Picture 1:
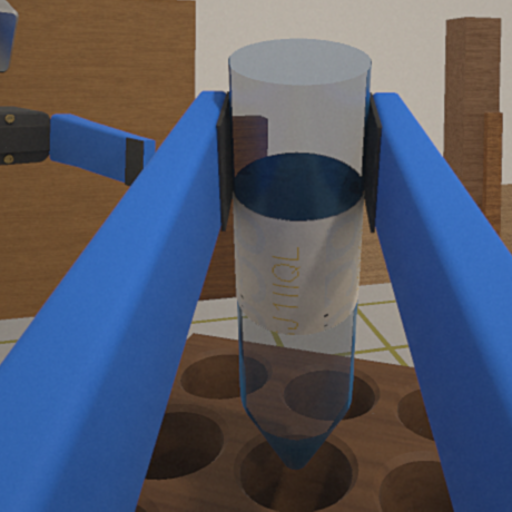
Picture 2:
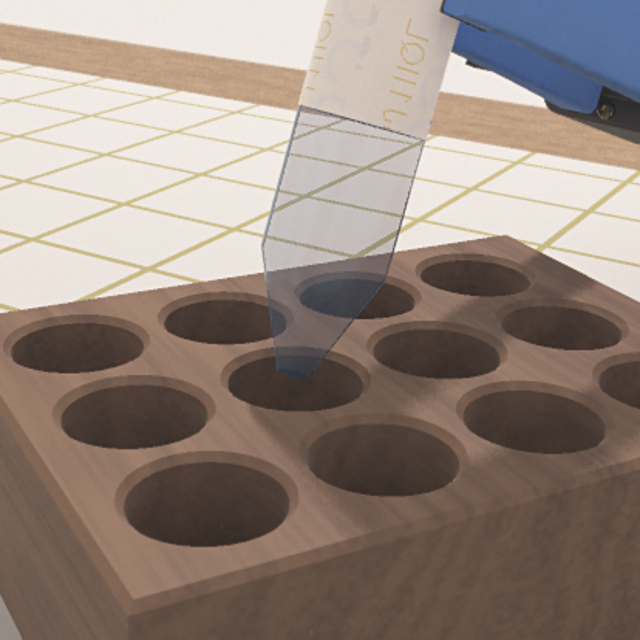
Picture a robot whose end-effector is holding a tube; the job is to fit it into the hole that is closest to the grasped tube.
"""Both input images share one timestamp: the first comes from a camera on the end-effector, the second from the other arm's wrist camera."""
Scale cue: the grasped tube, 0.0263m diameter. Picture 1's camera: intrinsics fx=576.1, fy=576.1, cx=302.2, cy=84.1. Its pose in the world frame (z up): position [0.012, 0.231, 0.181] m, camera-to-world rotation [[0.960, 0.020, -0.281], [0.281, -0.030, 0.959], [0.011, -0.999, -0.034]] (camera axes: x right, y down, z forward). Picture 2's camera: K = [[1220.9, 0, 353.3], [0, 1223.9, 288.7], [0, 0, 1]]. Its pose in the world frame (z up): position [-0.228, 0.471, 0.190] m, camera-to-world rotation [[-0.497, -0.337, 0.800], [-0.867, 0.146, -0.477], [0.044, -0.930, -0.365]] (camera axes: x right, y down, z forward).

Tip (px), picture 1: (295, 457)
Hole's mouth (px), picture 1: (296, 464)
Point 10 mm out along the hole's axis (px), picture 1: (296, 425)
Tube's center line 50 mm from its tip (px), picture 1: (297, 297)
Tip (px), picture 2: (292, 373)
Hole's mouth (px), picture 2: (295, 377)
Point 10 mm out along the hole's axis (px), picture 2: (297, 332)
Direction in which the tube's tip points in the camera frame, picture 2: [-0.27, 0.96, 0.12]
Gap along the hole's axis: 1.2 mm
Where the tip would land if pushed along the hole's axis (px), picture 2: (292, 378)
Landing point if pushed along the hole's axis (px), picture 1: (295, 461)
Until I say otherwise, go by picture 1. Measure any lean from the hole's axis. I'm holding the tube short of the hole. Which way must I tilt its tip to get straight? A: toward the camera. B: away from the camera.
A
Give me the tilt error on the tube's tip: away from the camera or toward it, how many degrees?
Away from the camera, 19.3°
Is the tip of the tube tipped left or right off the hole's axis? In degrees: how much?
0.0°
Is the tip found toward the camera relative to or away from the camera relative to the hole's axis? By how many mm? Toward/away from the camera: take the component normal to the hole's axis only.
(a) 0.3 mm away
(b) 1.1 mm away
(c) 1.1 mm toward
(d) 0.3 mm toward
b
